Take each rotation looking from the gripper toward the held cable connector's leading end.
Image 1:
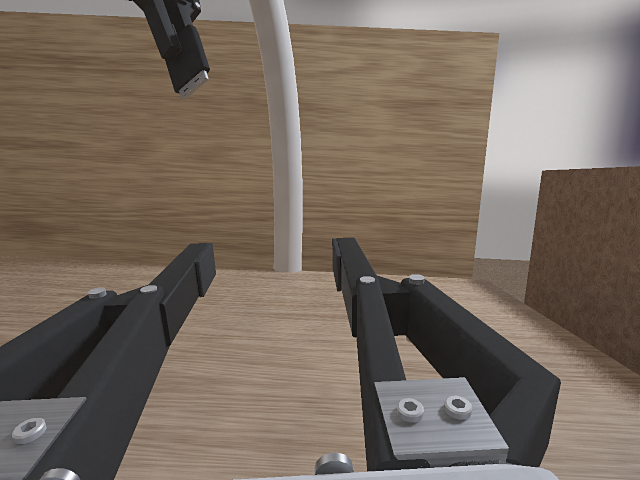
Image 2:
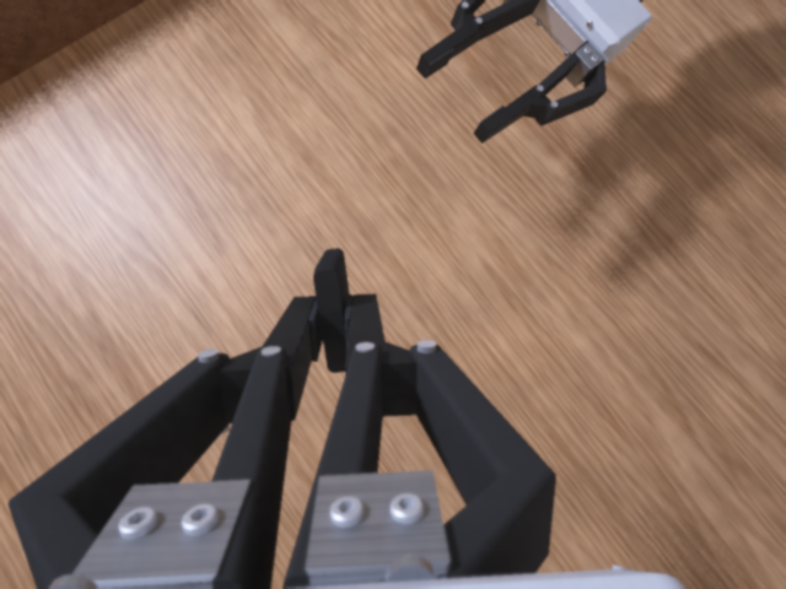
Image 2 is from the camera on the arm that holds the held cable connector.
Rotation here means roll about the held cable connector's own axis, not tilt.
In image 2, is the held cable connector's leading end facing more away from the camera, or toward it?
away
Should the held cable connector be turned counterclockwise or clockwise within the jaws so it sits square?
clockwise
